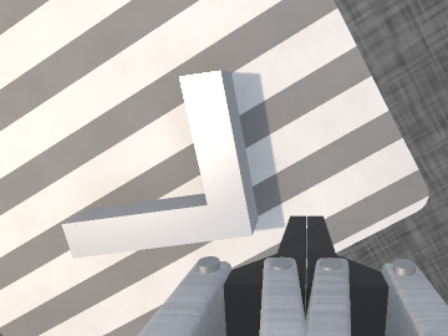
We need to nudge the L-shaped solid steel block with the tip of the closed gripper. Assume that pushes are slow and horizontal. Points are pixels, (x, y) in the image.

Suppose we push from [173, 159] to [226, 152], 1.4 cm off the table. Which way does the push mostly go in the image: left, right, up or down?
right

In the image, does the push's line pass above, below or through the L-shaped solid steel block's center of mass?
Above it

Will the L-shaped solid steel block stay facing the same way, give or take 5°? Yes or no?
No
